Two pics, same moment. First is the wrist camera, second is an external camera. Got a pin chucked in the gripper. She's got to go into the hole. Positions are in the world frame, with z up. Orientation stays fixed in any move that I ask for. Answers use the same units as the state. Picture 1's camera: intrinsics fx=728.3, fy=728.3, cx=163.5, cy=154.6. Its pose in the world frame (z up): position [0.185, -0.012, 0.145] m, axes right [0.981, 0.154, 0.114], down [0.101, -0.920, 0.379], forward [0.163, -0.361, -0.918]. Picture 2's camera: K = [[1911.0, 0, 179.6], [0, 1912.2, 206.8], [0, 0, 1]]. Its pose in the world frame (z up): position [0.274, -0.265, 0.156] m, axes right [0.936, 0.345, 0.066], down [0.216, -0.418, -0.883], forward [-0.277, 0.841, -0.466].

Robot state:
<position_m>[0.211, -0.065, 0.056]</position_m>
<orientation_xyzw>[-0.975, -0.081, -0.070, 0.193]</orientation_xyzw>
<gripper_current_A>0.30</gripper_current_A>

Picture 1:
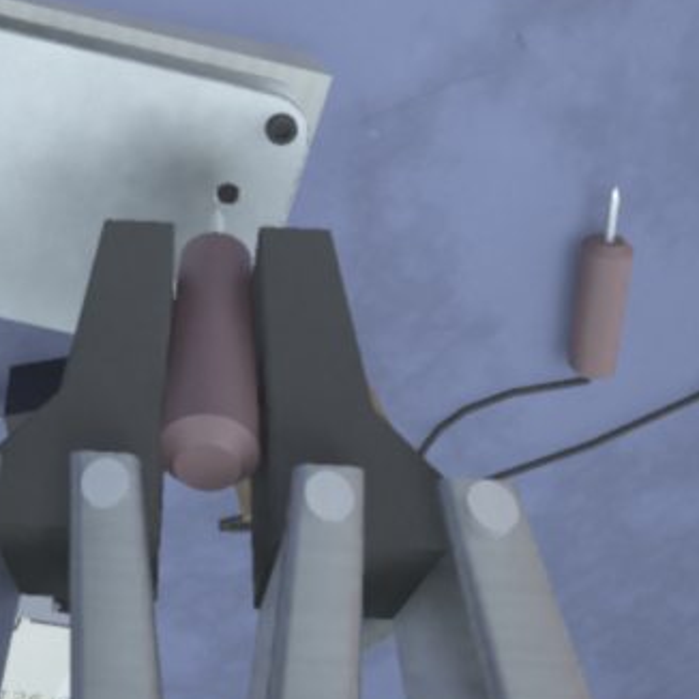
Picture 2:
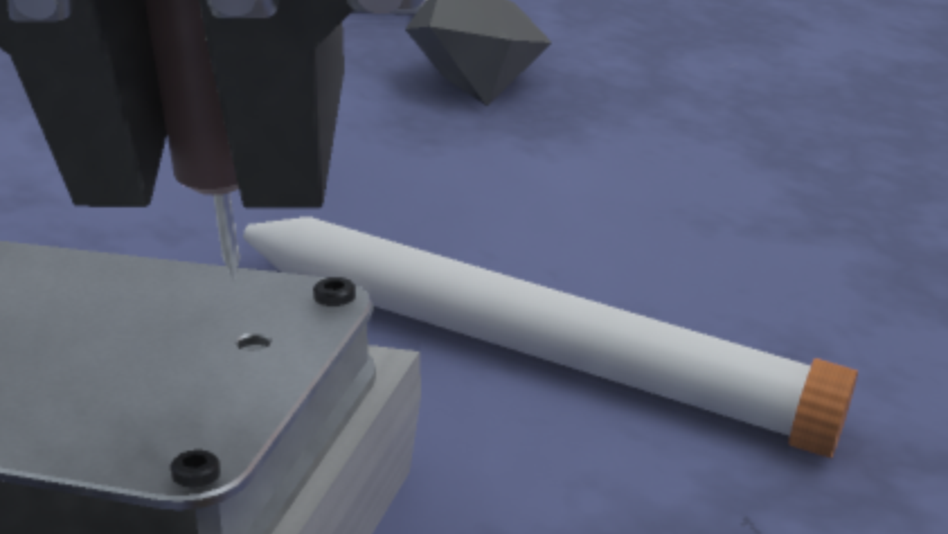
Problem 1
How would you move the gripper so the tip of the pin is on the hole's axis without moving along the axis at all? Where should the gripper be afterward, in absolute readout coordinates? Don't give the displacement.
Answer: [0.213, -0.066, 0.056]

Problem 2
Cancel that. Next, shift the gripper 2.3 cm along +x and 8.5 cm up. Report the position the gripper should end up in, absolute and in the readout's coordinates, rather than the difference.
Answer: [0.234, -0.065, 0.141]
